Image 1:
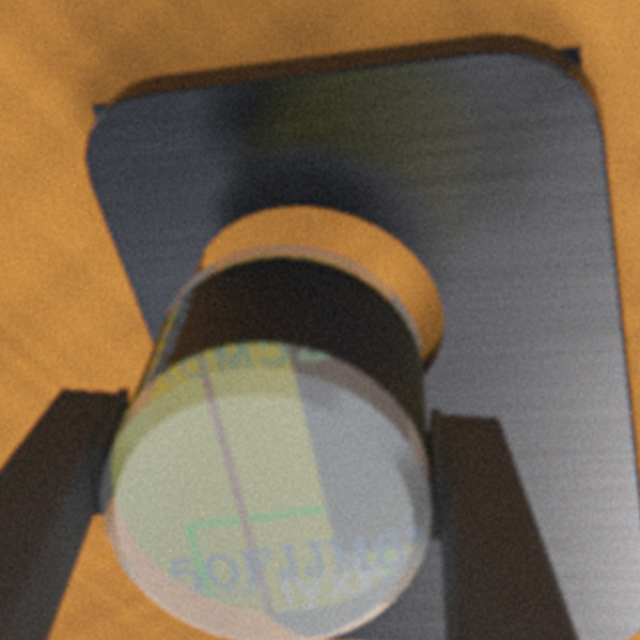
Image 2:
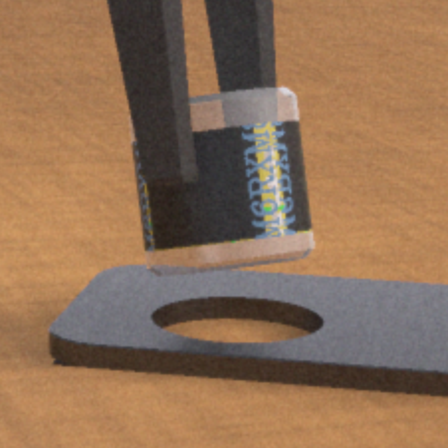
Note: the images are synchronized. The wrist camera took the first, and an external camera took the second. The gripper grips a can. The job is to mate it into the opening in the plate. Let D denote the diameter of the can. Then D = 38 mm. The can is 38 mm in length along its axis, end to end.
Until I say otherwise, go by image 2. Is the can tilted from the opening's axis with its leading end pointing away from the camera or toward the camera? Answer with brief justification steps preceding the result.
If it were straight, the can would be seen about 76° from end-on
It's seen about 88° from end-on
Its rear end leans 88 - 76 = 12° away from the camera, so its leading end points toward the camera
Final answer: toward
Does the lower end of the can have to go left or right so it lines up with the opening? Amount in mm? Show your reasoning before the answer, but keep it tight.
Leading end at (231, 266), opening at (237, 318)
Gap along the axis ≈ 12.3 mm
Pushed straight in, it lands at (229, 319)
Its miss has a component of 7.4 px left
Scale that way ≈ 4.41 px/mm
Offset = 7.4 / 4.41 = 1.7 mm
Final answer: right, 1.7 mm
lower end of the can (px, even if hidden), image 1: (290, 360)
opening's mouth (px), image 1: (316, 314)
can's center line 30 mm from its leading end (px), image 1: (270, 482)
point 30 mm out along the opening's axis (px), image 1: (270, 457)
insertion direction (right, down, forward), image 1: [0.21, -0.58, 0.79]
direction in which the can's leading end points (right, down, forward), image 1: [0.07, -0.39, 0.92]
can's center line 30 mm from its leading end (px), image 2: (215, 134)
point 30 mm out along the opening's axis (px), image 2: (241, 189)
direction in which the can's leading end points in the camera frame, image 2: [0.13, 0.99, 0.05]
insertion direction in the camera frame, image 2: [-0.01, 0.96, 0.27]
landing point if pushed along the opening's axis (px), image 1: (308, 307)
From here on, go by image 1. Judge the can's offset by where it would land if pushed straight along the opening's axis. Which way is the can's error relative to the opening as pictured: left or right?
Left
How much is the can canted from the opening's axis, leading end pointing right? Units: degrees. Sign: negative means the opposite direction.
-5
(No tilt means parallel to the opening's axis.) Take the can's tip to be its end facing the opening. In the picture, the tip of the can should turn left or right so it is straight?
right
